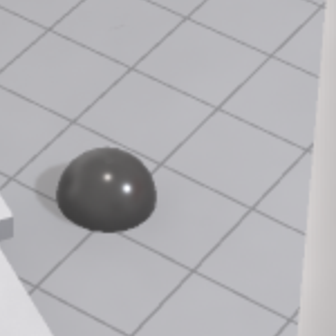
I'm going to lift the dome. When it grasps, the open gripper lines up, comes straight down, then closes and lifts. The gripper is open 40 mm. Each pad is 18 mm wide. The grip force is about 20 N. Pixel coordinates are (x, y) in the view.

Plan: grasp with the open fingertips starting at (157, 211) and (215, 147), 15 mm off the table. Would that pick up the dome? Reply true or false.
false
